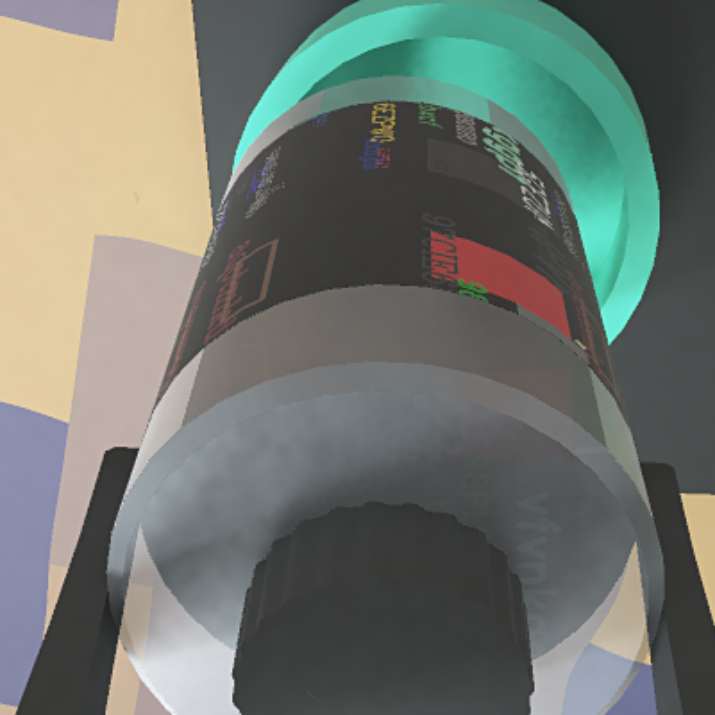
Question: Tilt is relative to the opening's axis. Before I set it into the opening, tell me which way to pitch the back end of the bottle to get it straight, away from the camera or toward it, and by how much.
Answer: Toward the camera by 2°
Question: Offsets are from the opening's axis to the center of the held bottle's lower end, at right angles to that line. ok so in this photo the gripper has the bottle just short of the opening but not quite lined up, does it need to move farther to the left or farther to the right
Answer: farther to the right
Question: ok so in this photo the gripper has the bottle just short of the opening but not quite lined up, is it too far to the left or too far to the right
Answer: too far to the left
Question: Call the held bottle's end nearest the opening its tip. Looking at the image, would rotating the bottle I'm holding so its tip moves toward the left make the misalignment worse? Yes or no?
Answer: Yes
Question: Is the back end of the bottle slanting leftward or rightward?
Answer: It slants rightward.
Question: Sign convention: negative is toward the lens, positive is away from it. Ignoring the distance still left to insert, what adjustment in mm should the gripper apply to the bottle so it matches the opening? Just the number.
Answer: -2
